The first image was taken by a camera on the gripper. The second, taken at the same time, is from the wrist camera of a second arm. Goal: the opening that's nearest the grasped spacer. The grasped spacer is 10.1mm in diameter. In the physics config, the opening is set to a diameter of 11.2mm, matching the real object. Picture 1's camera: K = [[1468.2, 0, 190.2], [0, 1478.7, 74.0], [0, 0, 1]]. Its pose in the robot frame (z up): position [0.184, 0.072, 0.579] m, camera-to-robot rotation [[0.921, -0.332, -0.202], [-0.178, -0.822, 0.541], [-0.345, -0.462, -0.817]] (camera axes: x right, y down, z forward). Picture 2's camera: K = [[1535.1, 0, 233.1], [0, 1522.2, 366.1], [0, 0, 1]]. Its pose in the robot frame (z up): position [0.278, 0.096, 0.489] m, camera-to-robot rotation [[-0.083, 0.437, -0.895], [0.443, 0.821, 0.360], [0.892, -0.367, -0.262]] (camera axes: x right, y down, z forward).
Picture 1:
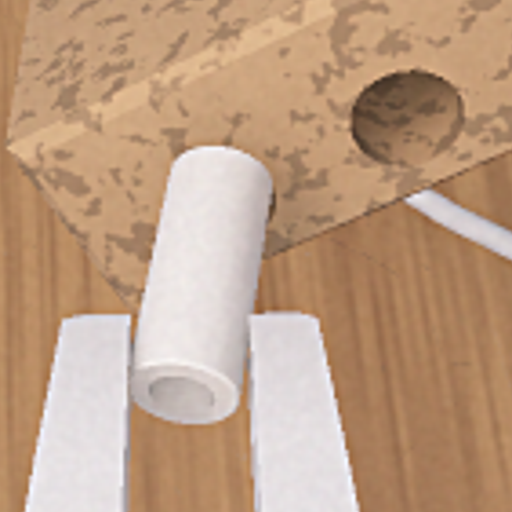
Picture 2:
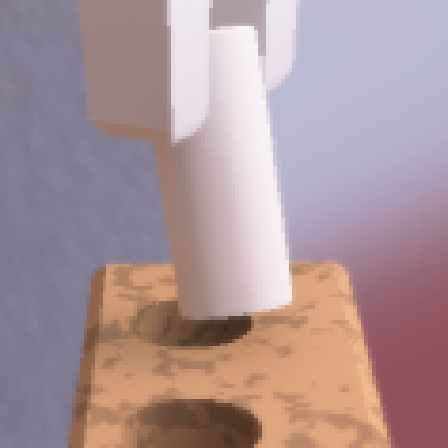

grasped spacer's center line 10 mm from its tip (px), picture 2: (220, 196)
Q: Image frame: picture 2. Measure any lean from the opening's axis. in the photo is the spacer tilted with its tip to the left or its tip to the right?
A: right
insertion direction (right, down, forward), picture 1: [-0.01, -0.53, 0.85]
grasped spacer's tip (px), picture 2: (236, 307)
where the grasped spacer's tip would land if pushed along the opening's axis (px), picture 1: (220, 165)
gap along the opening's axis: 2.5 mm
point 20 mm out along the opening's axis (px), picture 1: (225, 340)
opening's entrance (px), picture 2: (190, 322)
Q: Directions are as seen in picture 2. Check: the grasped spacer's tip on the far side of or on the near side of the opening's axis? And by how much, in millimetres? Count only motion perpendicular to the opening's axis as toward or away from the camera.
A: near side, 2.2 mm
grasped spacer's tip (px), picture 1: (221, 180)
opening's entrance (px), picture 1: (220, 203)
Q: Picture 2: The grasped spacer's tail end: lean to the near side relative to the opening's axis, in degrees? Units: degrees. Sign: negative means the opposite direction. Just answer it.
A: -15
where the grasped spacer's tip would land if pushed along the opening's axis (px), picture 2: (236, 332)
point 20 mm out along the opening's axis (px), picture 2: (186, 109)
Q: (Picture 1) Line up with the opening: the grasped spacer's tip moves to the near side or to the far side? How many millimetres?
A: far side, 4.7 mm
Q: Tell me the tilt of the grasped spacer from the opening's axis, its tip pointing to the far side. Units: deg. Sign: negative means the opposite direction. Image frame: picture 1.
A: -14
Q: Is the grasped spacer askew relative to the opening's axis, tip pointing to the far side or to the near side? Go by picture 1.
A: near side
